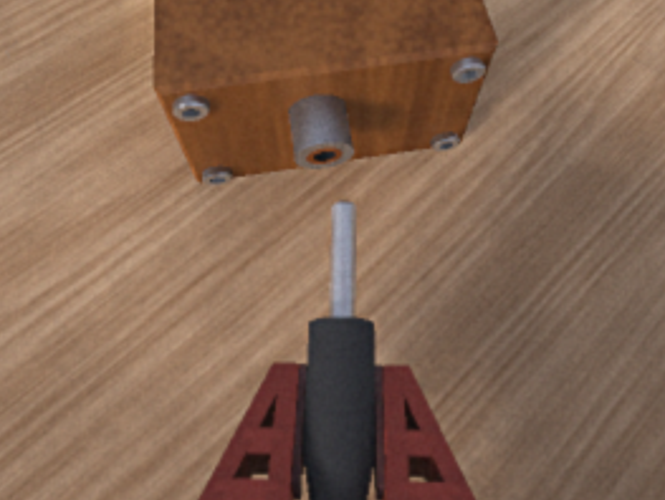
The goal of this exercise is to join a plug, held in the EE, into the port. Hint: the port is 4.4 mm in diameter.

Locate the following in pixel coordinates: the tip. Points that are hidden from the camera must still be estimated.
[344, 203]

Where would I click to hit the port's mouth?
[324, 156]

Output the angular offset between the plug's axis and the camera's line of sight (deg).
68 degrees

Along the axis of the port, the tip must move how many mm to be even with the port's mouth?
13.1 mm

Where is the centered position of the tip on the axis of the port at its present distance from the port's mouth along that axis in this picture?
[335, 225]

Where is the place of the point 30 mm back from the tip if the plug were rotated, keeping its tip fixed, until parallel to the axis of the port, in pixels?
[380, 419]

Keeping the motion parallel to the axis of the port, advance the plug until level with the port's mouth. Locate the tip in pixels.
[332, 131]

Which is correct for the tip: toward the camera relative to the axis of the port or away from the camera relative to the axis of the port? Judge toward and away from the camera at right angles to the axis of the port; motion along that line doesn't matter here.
toward

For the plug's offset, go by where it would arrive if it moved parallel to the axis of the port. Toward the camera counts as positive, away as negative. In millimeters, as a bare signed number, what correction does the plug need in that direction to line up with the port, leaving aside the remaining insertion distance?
-9.6

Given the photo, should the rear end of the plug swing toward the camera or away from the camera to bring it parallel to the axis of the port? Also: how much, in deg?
away, 2 degrees
